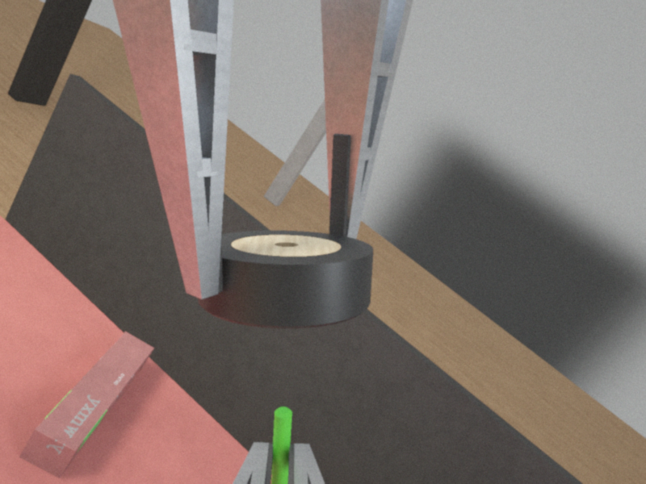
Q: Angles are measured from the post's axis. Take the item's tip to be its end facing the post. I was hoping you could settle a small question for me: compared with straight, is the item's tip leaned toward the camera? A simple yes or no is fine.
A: Yes
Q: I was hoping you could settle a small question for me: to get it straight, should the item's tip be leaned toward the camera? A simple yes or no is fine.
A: No
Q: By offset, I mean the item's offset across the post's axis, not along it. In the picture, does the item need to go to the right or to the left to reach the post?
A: It needs to go to the right.
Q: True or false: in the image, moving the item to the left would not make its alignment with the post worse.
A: False
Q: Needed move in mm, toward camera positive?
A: -1 mm
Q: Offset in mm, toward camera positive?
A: 1 mm
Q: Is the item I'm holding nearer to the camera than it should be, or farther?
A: It's nearer than it should be.
